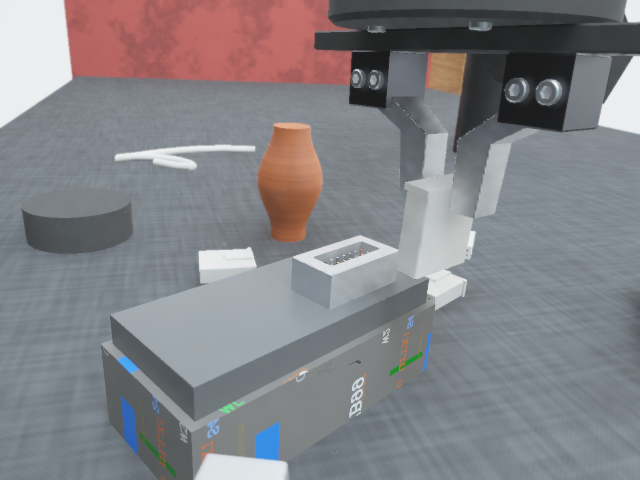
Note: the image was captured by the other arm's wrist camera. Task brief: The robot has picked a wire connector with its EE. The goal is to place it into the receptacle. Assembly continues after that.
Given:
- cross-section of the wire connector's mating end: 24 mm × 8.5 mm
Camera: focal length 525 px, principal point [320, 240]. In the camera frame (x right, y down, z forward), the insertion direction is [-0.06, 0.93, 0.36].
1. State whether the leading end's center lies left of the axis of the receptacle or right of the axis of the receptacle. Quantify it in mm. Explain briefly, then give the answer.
Leading end at [430, 265], receptacle at [347, 252]
Gap along the axis ≈ 1.7 mm
Pushed straight in, it lands at [429, 270]
Its miss has a component of 83.9 px right
Scale that way ≈ 3.09 px/mm
Offset = 83.9 / 3.09 = 27.2 mm
Answer: 27.2 mm right
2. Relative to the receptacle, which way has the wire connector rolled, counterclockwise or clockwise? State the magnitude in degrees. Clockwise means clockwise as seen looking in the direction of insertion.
6° clockwise
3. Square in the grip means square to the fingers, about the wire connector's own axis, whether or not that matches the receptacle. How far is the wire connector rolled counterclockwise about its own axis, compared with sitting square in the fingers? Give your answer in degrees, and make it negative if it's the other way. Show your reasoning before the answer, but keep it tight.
Across its leading end, its midline runs from [420, 260] to [441, 271]
Square in the fingers, that would run from [420, 260] to [441, 271]
So it's rolled about 0°
Answer: 0
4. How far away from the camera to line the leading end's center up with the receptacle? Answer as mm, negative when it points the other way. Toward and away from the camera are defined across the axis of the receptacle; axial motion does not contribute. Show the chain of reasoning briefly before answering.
Leading end at [430, 265], receptacle at [347, 252]
Gap along the axis ≈ 1.7 mm
Pushed straight in, it lands at [429, 270]
Its miss has a component of 8.5 px closer to the camera
Scale that way ≈ 1.18 px/mm
Offset = 8.5 / 1.18 = 7.2 mm
Answer: 7.2
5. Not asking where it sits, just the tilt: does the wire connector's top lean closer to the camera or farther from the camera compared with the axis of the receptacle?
closer
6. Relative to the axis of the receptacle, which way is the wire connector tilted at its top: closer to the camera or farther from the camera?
closer
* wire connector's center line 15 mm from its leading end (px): [438, 221]
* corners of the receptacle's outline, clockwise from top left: [311, 257], [361, 241], [380, 248], [331, 266]
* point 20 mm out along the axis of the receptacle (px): [352, 195]
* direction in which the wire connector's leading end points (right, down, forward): [-0.08, 0.91, 0.40]
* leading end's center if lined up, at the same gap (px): [347, 248]
